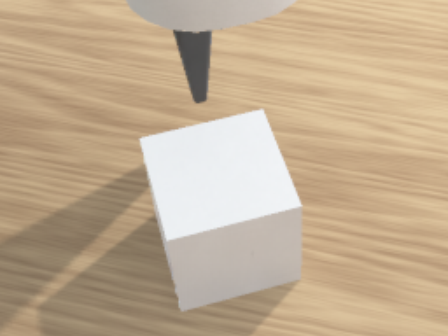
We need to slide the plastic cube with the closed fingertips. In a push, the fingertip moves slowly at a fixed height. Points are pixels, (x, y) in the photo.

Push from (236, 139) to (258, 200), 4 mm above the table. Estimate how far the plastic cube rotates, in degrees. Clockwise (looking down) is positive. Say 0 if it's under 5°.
22
